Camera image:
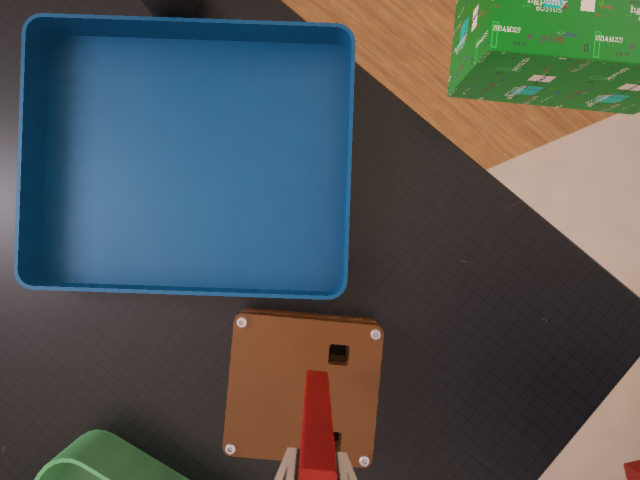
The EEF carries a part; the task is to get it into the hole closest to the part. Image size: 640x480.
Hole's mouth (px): (338, 354)
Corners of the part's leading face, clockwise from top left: (306, 369), (328, 371), (326, 393), (304, 391)
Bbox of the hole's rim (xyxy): [327, 343, 350, 366]
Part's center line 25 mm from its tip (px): (316, 400)
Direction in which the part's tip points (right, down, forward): [0.00, 0.00, 1.00]
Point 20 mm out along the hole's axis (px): (341, 365)
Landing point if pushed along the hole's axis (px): (316, 366)

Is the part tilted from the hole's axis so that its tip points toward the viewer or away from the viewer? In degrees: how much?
0.0 deg

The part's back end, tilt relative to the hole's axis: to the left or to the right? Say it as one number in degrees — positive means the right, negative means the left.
0.0

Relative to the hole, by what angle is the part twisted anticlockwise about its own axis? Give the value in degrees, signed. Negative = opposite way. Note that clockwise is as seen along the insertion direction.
-0.2

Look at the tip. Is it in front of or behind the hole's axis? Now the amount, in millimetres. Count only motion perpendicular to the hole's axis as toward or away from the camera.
6.0 mm behind

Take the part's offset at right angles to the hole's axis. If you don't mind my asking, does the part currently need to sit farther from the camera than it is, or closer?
closer
